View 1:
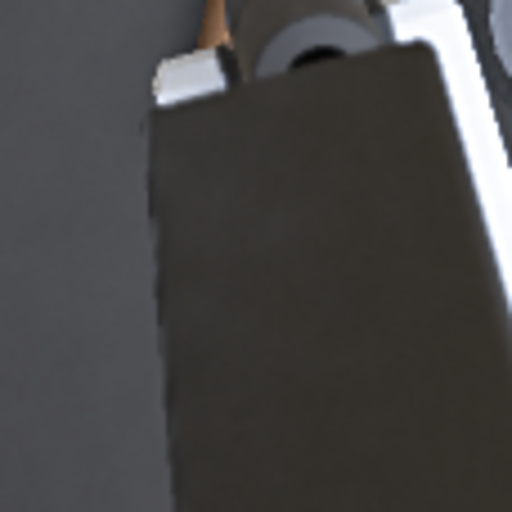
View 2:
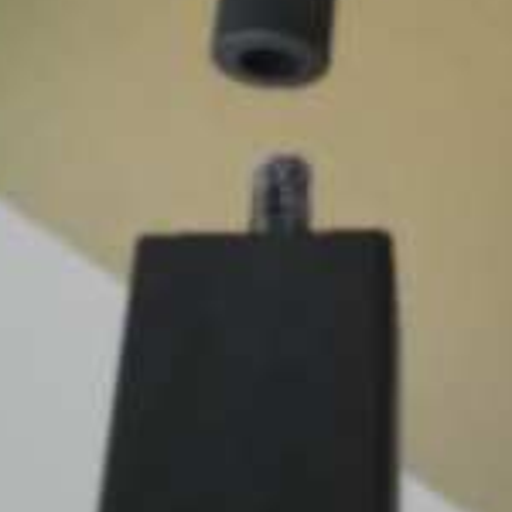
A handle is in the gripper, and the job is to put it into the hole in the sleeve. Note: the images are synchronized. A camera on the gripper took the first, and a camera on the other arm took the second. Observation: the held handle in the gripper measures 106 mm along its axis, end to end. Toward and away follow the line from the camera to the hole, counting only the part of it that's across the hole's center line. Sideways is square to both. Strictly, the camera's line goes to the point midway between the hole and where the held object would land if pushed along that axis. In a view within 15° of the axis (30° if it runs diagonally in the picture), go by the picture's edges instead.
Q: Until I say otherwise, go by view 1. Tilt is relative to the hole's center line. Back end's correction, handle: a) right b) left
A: a
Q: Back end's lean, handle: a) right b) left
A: b
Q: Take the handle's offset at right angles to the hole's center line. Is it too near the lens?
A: Yes
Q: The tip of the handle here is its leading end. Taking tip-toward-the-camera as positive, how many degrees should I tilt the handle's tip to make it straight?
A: -10 degrees
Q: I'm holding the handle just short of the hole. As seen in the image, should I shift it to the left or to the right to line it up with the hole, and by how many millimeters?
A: To the right, 2.4 mm
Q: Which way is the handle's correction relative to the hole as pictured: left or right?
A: Right
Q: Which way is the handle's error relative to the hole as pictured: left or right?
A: Left
